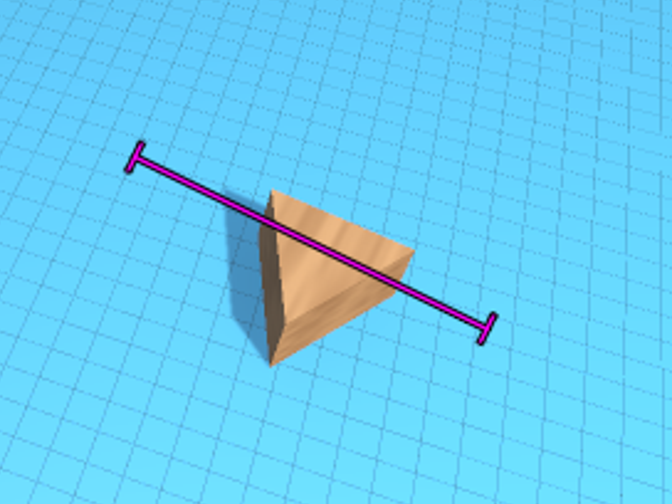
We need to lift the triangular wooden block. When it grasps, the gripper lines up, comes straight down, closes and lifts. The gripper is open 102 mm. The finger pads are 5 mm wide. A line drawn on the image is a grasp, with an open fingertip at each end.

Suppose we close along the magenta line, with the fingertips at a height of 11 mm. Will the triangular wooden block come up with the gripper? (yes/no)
yes
